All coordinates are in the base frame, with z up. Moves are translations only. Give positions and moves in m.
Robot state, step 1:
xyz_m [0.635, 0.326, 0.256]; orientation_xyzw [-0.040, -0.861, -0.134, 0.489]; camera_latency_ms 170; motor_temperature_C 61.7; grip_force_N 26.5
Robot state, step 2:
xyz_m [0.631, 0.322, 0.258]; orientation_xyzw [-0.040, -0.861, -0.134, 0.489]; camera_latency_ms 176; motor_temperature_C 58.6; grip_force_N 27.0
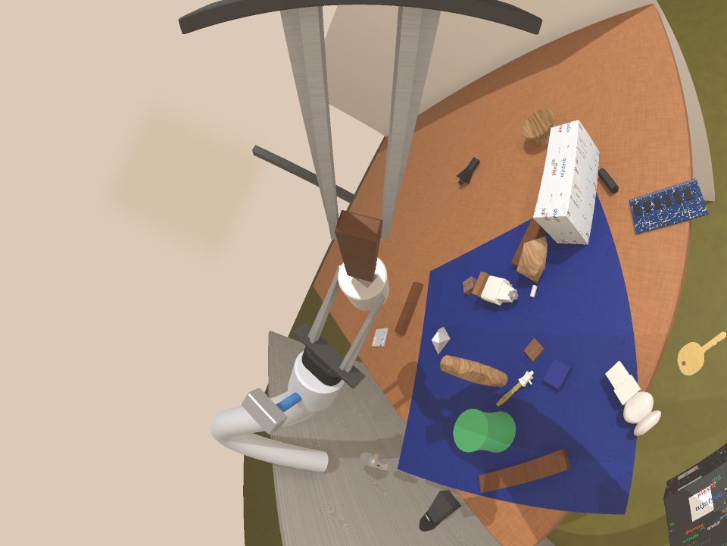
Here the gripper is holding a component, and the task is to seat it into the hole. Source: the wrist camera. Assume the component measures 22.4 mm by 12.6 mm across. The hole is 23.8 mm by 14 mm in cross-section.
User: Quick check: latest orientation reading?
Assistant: [-0.040, -0.861, -0.134, 0.489]
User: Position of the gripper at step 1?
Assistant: [0.635, 0.326, 0.256]
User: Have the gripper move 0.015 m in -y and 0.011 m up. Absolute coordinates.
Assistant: [0.631, 0.307, 0.269]
